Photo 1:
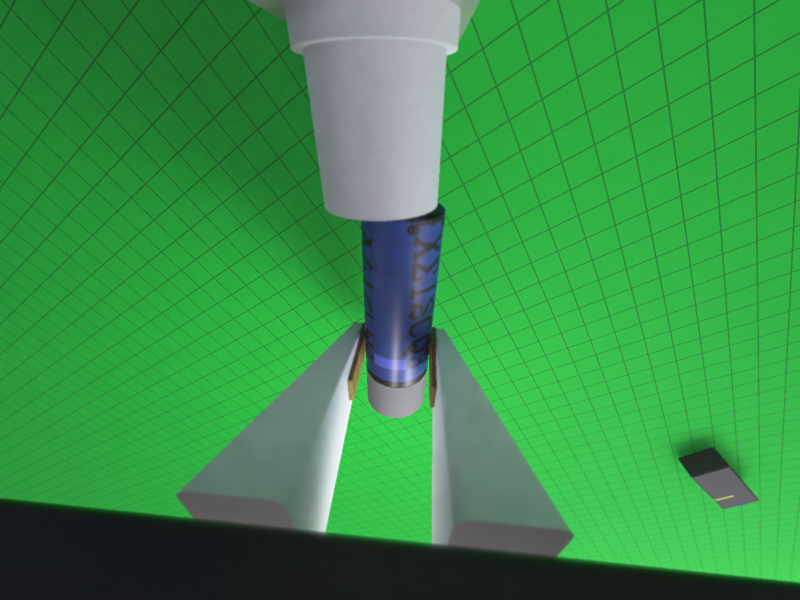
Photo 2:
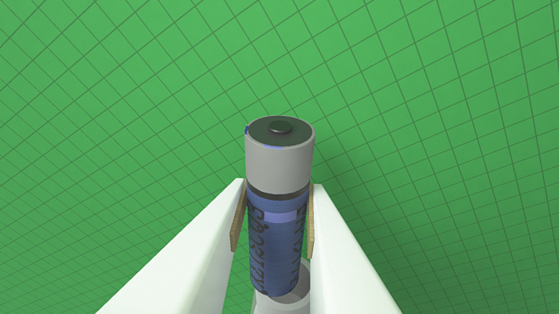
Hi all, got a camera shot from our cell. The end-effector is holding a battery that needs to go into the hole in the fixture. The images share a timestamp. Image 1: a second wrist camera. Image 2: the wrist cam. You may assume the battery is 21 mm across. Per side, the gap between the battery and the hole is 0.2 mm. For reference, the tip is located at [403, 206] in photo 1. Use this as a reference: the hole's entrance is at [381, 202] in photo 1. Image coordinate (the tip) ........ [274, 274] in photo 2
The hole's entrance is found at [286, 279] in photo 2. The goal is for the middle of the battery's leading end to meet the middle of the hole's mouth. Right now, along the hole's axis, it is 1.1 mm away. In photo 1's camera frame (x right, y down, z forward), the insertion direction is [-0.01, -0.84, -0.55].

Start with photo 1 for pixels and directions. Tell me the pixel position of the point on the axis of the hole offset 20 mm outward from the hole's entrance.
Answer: [384, 275]
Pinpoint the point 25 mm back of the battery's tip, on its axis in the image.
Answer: [399, 292]
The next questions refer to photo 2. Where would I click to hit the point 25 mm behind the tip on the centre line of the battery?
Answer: [276, 234]
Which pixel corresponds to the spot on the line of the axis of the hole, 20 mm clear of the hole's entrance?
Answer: [286, 248]
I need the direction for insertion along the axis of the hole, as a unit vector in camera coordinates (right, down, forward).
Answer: [0.01, 0.84, 0.55]
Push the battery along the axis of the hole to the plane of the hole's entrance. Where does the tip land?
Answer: [274, 275]
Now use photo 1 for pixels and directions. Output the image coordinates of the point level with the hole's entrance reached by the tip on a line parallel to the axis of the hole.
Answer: [403, 201]
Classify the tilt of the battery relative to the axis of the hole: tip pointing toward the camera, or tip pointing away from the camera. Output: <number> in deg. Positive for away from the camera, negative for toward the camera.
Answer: -0.3
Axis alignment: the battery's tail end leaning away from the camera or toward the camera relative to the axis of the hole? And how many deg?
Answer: 0.3° away
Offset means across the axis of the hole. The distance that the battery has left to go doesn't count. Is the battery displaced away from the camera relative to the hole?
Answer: Yes
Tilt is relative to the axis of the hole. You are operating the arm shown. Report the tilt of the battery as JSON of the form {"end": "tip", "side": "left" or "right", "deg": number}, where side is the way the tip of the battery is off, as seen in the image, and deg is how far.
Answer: {"end": "tip", "side": "right", "deg": 2.2}
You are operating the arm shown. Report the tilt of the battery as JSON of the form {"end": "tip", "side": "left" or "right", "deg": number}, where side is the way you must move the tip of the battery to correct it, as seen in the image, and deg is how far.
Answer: {"end": "tip", "side": "left", "deg": 2.2}
